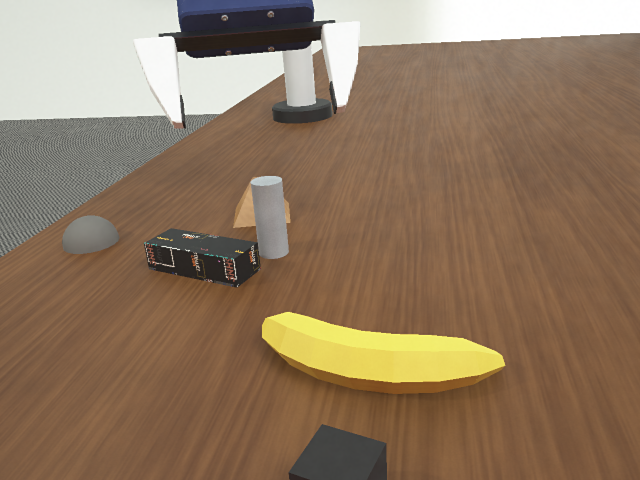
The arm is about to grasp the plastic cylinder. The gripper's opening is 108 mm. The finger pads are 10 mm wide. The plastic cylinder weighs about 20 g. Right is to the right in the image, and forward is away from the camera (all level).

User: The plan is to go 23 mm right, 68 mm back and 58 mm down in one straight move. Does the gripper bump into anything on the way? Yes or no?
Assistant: No
